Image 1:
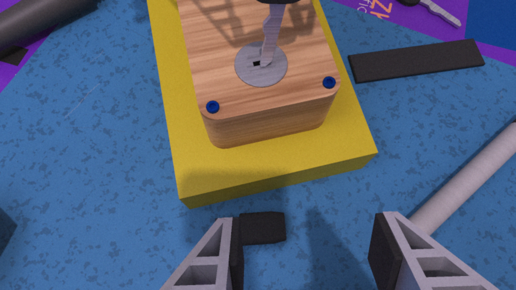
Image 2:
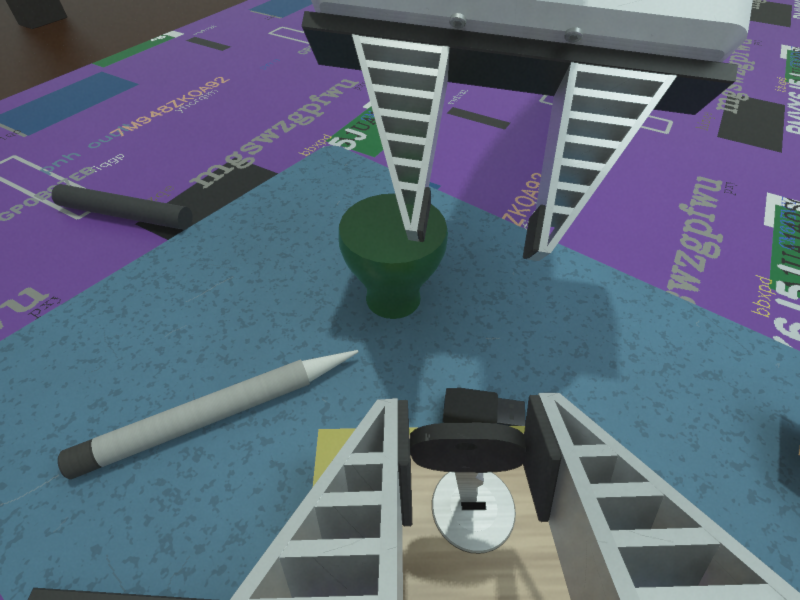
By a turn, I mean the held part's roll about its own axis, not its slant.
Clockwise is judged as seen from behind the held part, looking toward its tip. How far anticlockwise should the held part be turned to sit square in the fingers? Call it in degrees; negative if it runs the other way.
4
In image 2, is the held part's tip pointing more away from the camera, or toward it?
away
